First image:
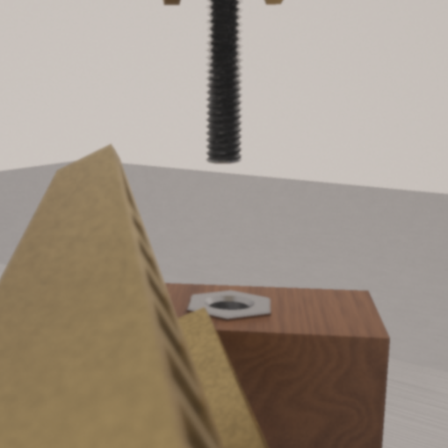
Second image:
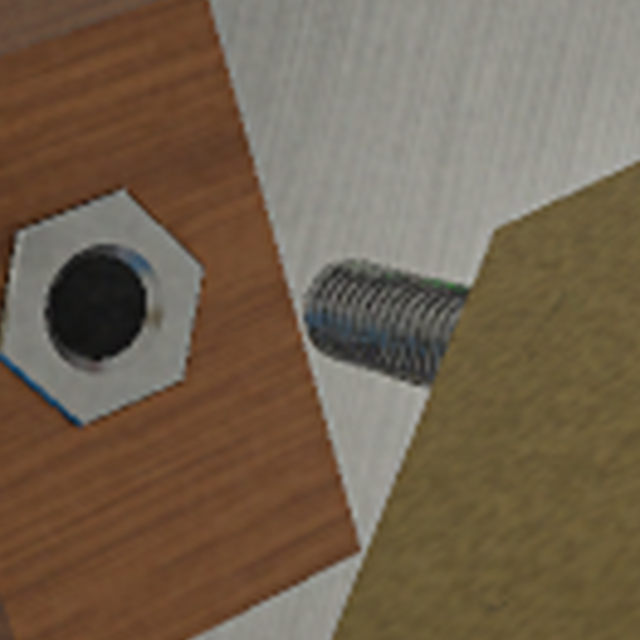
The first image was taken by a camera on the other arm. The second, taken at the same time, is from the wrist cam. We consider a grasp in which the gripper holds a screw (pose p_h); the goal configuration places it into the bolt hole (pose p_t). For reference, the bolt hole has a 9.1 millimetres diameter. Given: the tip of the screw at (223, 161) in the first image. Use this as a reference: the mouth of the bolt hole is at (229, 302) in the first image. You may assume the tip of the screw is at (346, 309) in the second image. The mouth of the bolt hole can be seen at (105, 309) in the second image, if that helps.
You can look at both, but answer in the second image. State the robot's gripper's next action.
Tilt the screw's rear end 3 degrees away from the viewer, pivoting on its leading end. Move the screw 4.7 mm toward the bottom of the picture and 3.2 mm toward the viewer. Then guide it straight in.
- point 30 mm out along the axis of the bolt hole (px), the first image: (232, 168)
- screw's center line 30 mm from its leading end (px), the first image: (224, 19)
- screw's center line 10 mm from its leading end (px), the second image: (413, 328)
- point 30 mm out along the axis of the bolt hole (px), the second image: (289, 359)
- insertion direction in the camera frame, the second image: [-0.60, -0.14, 0.79]
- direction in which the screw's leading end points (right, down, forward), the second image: [-0.55, -0.15, 0.82]
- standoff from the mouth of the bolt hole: 30.9 mm
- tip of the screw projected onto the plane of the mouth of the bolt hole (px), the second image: (151, 264)
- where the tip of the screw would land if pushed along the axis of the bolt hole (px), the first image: (221, 295)
